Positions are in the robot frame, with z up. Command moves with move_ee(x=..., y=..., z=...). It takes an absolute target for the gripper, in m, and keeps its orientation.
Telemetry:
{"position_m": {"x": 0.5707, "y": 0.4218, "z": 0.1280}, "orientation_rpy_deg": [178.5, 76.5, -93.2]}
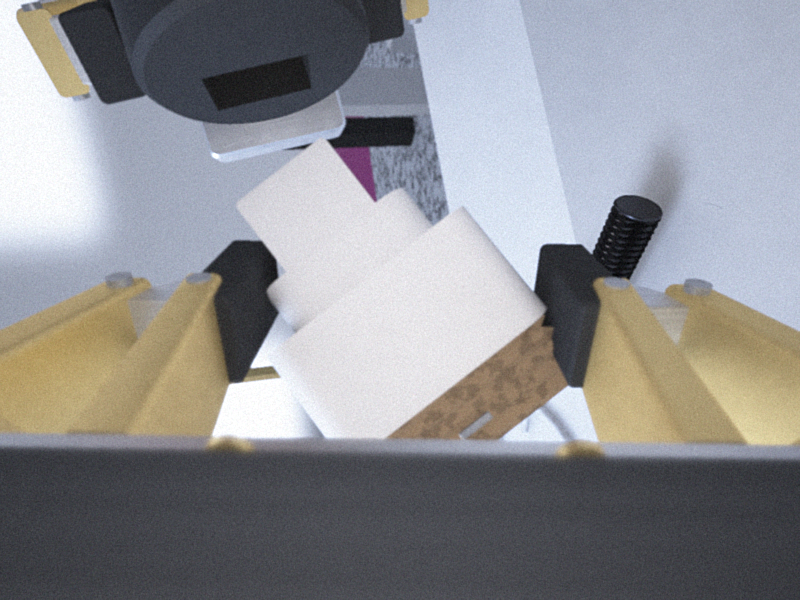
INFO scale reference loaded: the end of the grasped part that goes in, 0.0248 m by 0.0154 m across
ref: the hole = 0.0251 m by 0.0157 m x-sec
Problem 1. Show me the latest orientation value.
[178.5, 76.5, -93.2]
